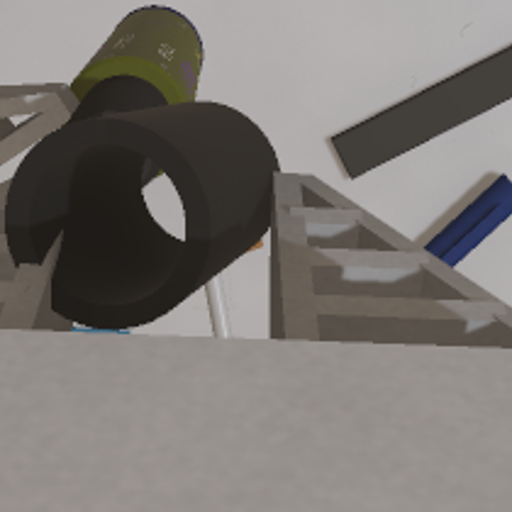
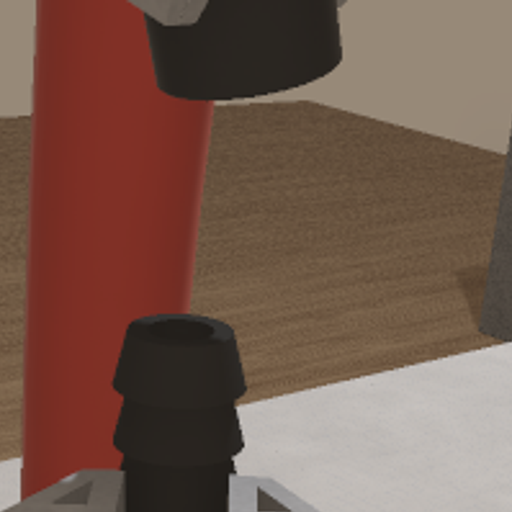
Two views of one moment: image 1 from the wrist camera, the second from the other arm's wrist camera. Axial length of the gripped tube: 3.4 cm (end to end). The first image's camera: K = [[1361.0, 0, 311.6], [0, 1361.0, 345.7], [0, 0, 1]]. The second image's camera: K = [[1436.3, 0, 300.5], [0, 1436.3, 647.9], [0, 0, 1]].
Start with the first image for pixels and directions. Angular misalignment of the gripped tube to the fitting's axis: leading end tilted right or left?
Right
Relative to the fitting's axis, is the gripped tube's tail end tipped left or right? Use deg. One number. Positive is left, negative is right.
11
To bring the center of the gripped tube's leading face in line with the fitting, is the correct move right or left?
Left
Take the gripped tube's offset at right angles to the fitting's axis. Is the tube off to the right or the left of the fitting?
It's off to the right.
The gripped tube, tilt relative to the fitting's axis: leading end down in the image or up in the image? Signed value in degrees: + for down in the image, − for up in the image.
6
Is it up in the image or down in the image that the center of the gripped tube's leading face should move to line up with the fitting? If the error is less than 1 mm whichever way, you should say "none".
none
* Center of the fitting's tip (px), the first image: (111, 152)
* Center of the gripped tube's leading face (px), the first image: (201, 183)
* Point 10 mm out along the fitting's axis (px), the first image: (104, 169)
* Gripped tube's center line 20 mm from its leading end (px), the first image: (152, 205)
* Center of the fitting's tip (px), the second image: (180, 329)
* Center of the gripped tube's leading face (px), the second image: (249, 71)
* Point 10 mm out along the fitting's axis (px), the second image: (183, 217)
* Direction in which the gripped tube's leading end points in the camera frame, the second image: [0.13, 0.80, 0.59]
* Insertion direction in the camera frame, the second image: [-0.06, 0.87, 0.50]
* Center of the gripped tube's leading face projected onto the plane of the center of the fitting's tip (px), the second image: (240, 301)
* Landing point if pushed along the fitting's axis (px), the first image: (205, 146)
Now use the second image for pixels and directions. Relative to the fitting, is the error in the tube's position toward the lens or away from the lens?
Away from the lens
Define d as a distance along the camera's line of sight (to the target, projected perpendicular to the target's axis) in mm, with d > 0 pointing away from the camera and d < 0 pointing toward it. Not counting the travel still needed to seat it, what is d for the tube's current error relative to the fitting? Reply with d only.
10
